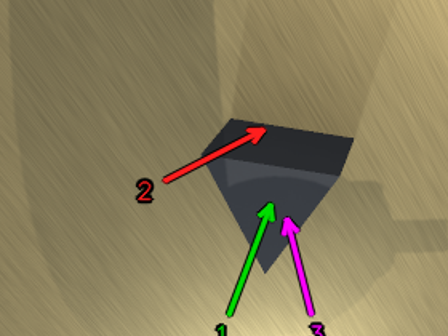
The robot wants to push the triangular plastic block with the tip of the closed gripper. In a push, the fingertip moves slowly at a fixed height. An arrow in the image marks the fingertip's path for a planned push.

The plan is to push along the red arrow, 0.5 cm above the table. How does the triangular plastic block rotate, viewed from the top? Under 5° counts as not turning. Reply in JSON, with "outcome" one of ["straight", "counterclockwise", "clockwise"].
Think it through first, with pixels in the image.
The push goes from (165, 180) to (262, 130).
In the image, it goes mostly right.
The center of mass is at (280, 182). Projected to the push's height, it's at (287, 169).
The push's line passes above the center of mass.
Pushing right, above the center of mass, turns it clockwise.
Answer: {"outcome": "clockwise"}
